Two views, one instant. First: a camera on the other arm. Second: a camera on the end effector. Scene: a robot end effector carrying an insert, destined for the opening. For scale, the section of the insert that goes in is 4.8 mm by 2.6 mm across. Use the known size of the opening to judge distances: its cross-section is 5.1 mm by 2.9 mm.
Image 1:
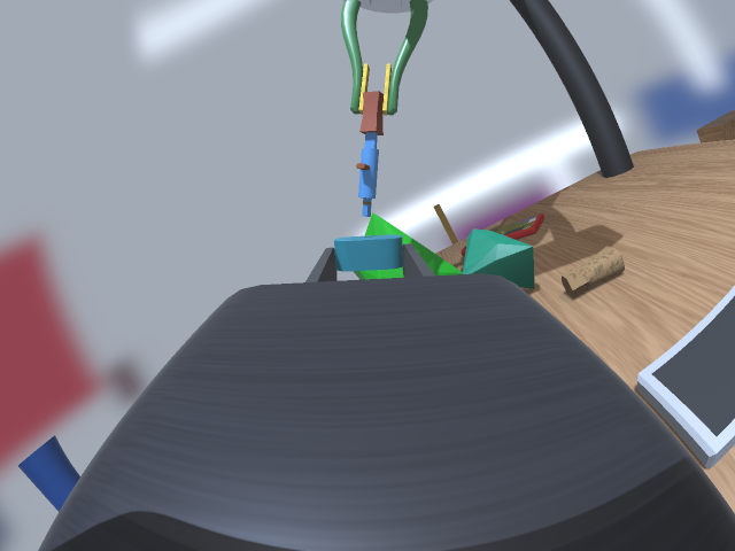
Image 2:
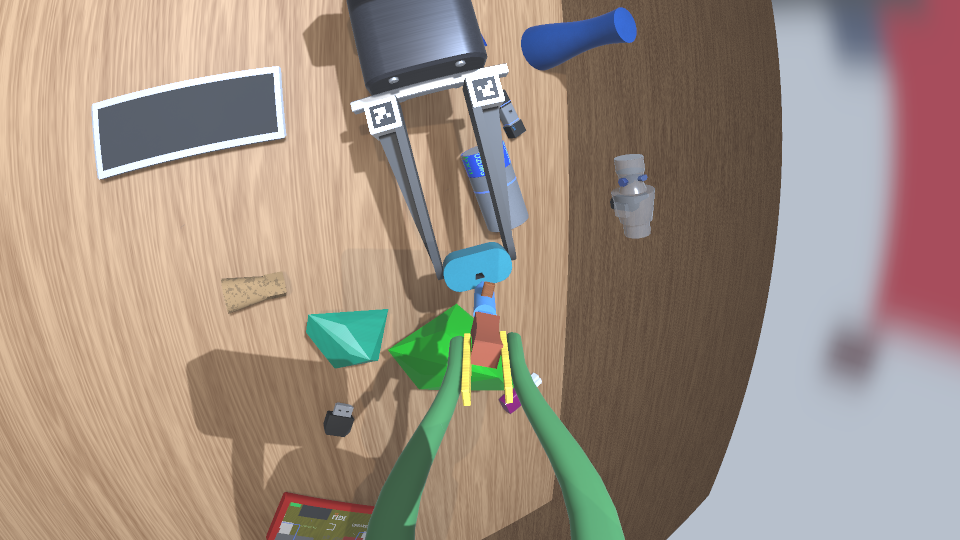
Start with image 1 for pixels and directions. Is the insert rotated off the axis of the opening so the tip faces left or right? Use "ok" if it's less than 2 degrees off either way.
Left
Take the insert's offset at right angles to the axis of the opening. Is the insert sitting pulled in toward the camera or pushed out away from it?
Pushed out away from the camera, 0.9 mm.
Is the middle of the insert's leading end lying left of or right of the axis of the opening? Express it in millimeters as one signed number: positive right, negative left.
-0.8
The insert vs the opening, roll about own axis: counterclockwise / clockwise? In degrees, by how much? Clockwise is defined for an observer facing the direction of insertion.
Unclear from this view: somewhere between 31 degrees clockwise and 3 degrees clockwise. I'd look again from closer, or from another side.
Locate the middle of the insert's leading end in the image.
[365, 216]
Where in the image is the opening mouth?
[368, 236]
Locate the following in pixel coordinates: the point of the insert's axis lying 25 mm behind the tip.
[368, 171]
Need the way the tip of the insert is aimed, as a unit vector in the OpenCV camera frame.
[-0.07, 0.97, 0.25]
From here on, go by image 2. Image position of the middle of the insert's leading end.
[484, 283]
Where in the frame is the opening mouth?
[479, 275]
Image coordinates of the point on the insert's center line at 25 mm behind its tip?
[484, 303]
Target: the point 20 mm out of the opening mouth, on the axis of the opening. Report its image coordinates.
[484, 288]
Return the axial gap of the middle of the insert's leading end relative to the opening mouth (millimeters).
11.2
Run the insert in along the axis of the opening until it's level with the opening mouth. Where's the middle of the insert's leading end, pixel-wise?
[481, 277]
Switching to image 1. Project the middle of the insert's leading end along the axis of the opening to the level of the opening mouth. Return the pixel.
[366, 236]
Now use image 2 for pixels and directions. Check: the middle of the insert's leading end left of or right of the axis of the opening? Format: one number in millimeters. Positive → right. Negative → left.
0.7
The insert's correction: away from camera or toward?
Toward the camera.
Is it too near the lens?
No
